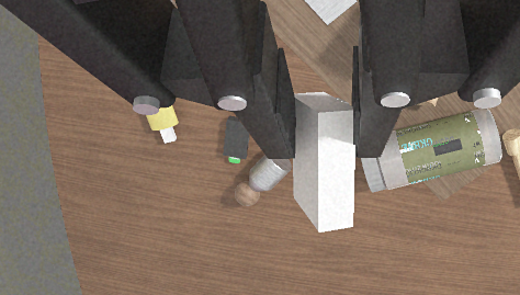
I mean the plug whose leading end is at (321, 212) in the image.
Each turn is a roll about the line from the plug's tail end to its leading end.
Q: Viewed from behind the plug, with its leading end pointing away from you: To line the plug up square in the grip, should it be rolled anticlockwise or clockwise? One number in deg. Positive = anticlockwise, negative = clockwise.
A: -21
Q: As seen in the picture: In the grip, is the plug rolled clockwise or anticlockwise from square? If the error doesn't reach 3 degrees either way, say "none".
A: anticlockwise
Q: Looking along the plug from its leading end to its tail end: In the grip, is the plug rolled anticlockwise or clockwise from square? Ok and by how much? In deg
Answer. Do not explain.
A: 21 degrees clockwise
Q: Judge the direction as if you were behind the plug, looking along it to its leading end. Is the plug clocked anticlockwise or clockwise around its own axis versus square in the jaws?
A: anticlockwise
